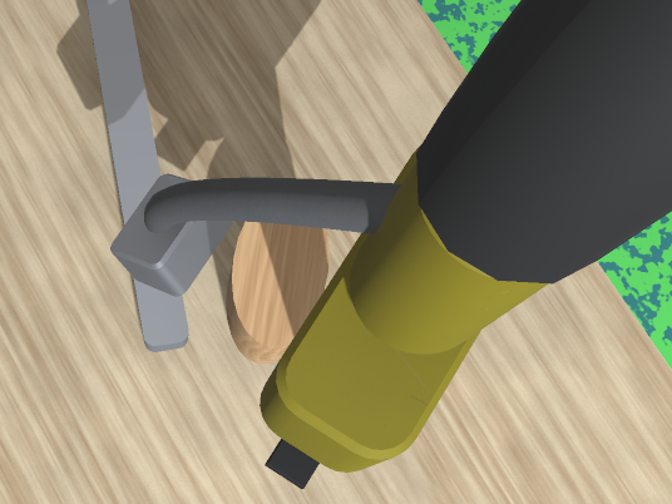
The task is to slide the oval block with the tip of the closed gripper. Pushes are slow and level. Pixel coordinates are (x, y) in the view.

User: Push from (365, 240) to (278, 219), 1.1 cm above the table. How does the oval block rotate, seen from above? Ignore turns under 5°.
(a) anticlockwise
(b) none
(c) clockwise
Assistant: a

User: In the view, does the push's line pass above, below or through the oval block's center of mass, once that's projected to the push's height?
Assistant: Above it

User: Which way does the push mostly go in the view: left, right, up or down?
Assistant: left
